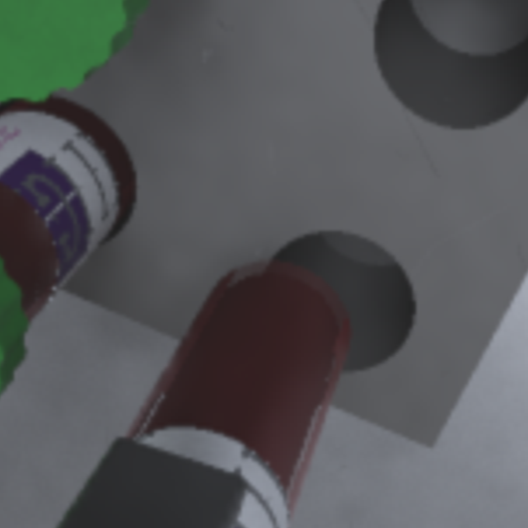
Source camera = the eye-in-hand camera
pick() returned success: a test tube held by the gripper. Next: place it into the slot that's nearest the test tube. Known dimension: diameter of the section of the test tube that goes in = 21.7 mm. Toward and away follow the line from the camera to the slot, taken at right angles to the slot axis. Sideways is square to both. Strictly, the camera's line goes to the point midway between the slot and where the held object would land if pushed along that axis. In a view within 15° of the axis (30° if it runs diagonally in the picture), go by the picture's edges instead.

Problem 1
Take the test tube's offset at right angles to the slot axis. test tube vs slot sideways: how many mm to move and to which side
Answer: 6.8 mm, right
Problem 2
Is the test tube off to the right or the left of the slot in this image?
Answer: The left
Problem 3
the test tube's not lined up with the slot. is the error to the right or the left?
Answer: to the left
